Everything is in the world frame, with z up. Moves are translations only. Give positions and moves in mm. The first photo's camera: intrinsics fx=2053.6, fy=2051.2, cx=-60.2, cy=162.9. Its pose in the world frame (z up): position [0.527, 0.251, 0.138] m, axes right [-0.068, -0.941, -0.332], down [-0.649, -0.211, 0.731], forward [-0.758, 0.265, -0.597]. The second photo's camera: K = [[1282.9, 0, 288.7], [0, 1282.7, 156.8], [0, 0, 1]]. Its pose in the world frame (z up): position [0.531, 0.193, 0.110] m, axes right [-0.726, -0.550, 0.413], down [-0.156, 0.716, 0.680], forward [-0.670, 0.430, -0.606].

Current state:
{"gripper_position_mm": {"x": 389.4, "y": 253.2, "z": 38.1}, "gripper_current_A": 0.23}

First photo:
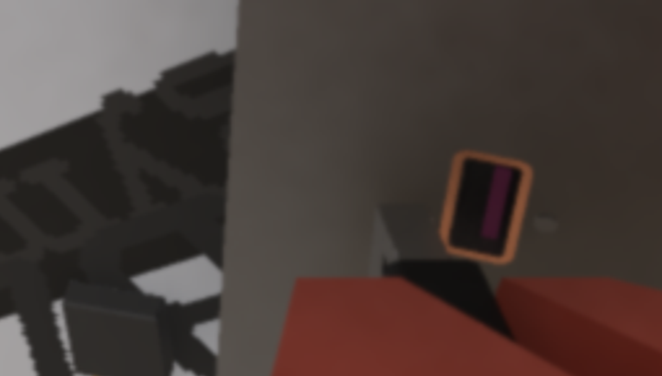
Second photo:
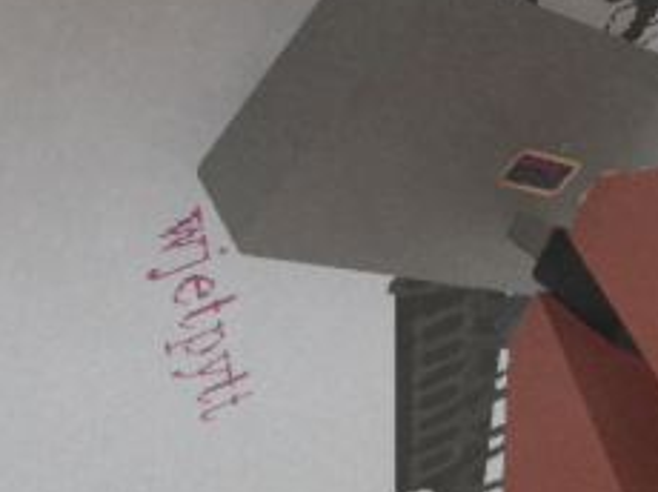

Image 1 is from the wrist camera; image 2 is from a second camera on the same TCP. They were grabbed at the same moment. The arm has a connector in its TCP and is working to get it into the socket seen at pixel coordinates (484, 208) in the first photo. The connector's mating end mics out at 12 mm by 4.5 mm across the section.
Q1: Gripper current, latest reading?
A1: 0.23 A

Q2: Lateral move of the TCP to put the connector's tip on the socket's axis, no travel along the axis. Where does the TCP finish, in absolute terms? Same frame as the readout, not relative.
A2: {"x": 392.3, "y": 246.8, "z": 38.1}

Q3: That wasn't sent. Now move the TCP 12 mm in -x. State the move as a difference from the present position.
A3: {"x": -12.0, "y": 0.0, "z": 0.0}
